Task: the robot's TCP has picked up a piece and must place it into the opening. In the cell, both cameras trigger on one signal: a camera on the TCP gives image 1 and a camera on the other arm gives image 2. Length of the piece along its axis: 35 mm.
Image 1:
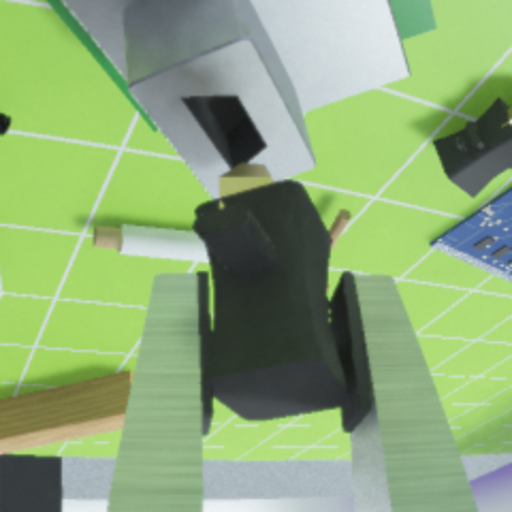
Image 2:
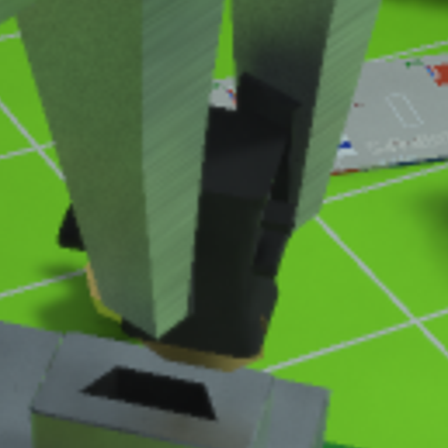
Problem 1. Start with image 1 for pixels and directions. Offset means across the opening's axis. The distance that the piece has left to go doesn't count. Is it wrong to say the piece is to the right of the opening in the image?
No
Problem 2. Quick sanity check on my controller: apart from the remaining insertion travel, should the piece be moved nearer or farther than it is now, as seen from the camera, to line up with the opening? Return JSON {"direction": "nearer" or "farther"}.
{"direction": "nearer"}
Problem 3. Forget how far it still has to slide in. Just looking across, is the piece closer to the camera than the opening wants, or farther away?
farther away
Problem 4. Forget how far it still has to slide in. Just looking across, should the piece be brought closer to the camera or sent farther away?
closer
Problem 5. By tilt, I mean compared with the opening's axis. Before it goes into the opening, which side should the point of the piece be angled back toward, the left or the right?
It should be angled back toward the left.
